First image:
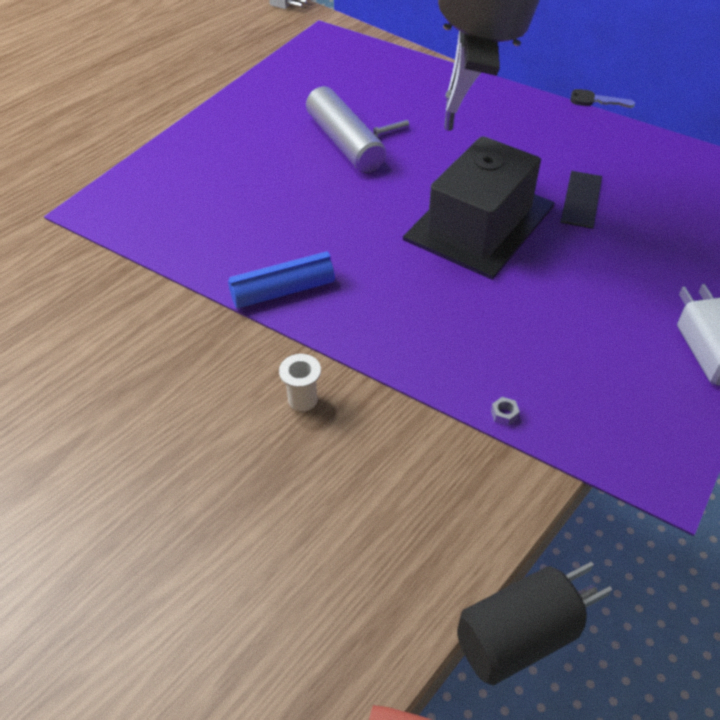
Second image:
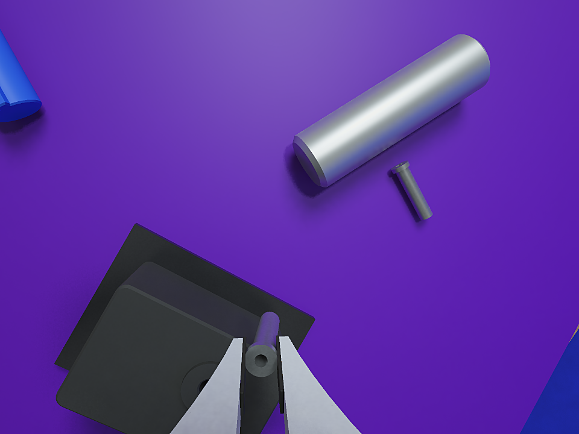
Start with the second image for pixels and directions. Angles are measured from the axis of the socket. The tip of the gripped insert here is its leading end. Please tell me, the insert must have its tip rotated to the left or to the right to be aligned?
To the left.
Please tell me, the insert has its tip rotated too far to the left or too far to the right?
Too far to the right.
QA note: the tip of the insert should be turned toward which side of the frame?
Left
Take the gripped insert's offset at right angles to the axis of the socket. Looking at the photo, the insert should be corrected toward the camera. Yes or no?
No
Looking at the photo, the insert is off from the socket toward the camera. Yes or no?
Yes
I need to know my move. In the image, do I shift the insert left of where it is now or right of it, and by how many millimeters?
Left of it, 20.9 mm
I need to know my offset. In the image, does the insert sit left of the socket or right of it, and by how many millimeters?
Right of it, 20.9 mm
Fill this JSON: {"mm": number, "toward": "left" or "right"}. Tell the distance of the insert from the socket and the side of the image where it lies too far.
{"mm": 20.9, "toward": "right"}
